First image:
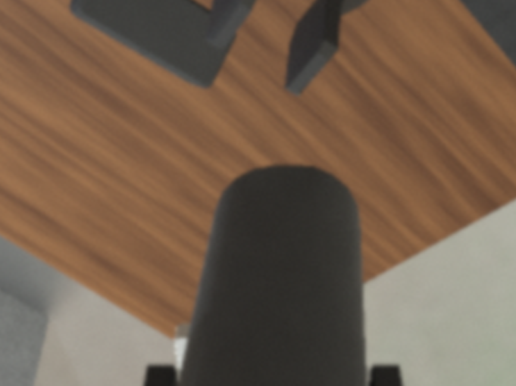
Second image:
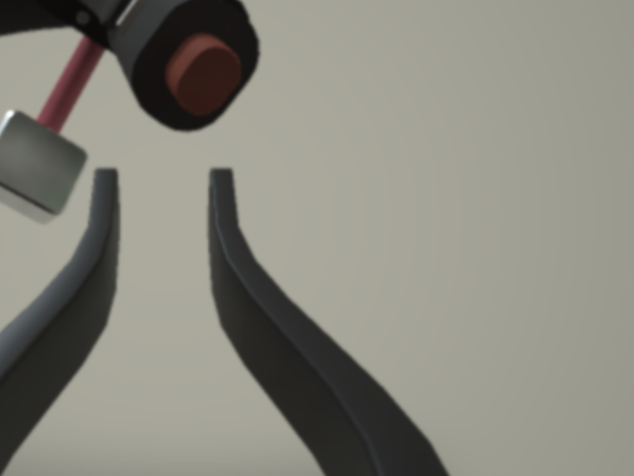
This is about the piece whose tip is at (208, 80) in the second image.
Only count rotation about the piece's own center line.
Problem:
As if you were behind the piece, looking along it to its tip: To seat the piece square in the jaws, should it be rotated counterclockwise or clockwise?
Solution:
Clockwise

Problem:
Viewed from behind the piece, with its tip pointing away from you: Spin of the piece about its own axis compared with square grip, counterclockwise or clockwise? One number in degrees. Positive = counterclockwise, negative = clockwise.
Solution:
4

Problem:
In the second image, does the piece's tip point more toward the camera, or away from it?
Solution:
Toward

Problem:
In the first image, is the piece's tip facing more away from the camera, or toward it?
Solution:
Away
